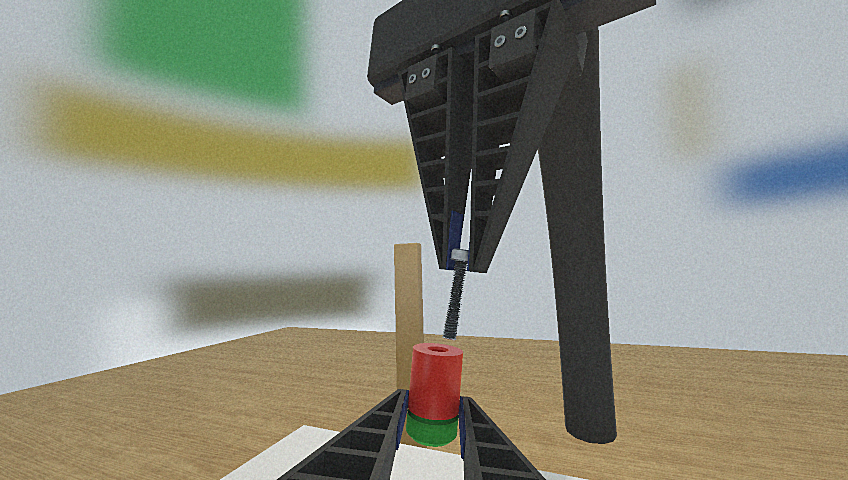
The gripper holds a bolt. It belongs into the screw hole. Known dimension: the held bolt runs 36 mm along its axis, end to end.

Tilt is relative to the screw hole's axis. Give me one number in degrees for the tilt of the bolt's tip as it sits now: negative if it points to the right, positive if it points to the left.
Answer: +4.8°
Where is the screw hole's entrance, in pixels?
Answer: (438, 349)
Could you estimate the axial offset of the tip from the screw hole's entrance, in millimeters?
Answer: 5 mm
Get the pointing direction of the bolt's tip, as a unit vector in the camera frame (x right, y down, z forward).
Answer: [-0.17, 0.97, -0.14]
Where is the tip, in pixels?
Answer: (449, 338)
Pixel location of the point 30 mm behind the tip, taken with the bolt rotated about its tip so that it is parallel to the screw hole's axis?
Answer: (455, 263)
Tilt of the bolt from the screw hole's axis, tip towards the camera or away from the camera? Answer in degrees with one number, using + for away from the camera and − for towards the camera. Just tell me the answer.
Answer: -2.8
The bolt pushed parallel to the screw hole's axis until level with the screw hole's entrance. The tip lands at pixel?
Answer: (448, 351)
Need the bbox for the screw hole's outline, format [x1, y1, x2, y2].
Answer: [429, 346, 446, 351]
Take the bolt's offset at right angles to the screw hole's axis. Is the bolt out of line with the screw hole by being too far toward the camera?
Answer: Yes
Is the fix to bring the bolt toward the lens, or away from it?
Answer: Away from the lens, 3 mm.
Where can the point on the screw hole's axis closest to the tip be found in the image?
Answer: (439, 336)
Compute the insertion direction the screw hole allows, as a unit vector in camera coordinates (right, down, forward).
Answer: [-0.09, 0.99, -0.10]
